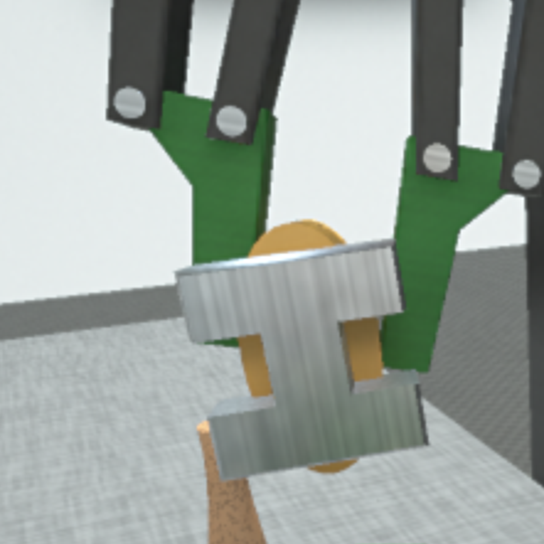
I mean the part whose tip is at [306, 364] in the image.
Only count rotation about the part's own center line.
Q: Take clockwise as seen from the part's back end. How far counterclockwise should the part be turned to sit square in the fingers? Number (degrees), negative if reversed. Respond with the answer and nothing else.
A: 17
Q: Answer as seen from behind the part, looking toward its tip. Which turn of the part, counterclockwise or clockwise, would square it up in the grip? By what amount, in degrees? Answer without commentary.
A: Counterclockwise, 17 degrees
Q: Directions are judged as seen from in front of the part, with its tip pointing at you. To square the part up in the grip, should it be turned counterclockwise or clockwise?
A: Clockwise
